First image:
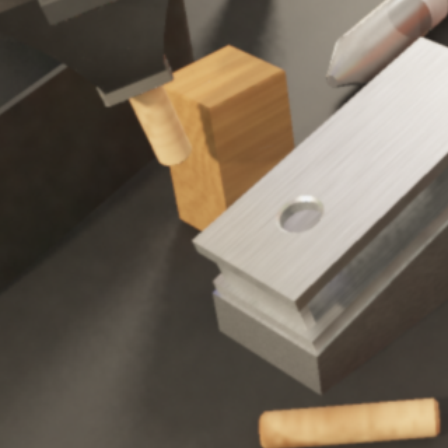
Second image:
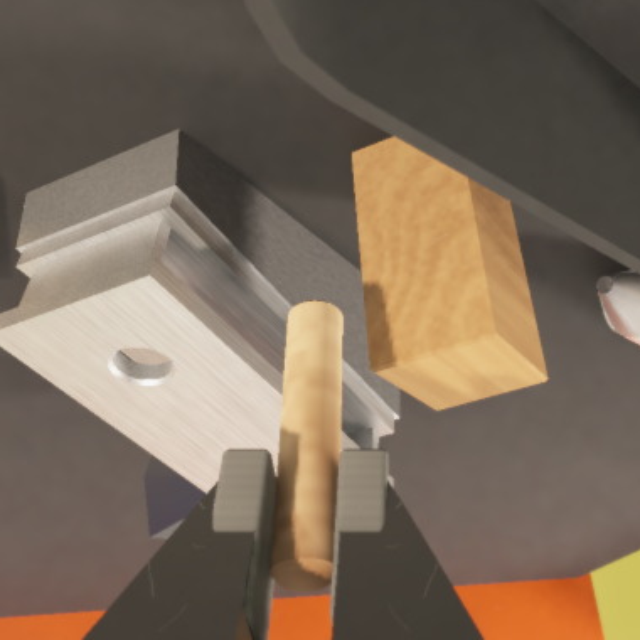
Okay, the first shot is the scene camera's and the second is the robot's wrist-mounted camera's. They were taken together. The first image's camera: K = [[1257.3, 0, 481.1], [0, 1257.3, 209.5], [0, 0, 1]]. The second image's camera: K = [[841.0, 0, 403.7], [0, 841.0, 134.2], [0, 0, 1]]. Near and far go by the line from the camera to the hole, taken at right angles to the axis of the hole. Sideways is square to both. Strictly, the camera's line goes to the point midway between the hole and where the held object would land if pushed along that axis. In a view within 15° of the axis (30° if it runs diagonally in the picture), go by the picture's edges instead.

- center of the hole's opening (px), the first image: (299, 214)
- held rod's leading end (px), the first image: (176, 156)
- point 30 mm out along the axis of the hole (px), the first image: (267, 134)
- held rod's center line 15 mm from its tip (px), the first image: (157, 116)
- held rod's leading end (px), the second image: (315, 312)
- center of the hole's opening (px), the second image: (141, 367)
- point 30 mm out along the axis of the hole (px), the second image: (101, 514)
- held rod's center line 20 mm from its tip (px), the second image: (311, 413)
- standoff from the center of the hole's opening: 4.7 mm
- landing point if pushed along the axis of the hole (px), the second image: (317, 292)
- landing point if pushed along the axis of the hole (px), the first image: (182, 167)
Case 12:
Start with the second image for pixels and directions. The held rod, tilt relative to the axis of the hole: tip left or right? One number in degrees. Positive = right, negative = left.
-3
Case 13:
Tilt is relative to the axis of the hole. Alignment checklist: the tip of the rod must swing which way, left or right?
right
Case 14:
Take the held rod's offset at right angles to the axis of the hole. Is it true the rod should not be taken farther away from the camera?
No
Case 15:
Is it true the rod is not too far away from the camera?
Yes
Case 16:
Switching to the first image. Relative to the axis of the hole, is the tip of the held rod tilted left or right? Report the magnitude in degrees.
0°
